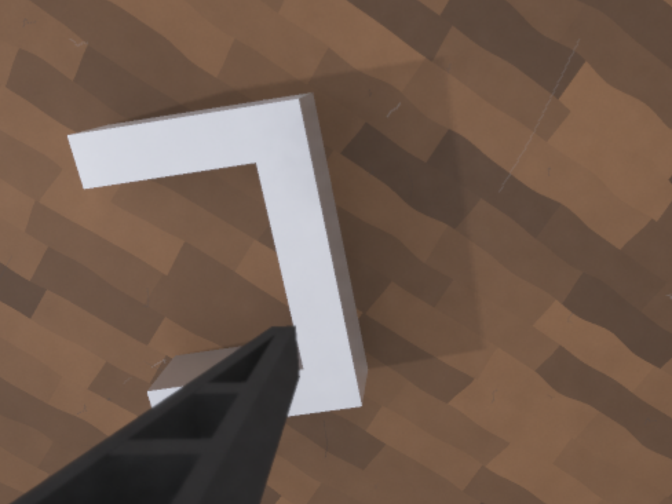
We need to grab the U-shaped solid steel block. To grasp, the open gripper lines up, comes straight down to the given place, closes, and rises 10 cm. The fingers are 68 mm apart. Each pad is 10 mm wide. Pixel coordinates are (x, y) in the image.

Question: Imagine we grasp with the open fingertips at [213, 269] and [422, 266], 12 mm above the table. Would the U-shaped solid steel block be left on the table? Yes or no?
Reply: No
